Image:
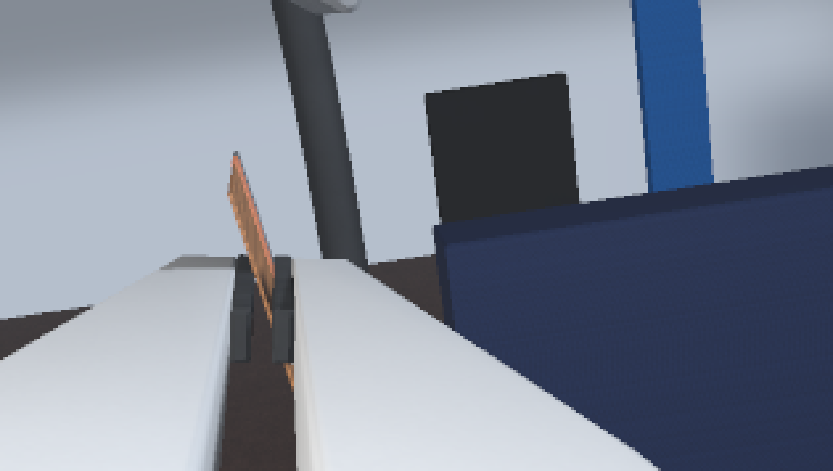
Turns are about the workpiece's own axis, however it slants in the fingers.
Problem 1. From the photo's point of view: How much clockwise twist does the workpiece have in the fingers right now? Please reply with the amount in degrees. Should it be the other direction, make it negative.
-19
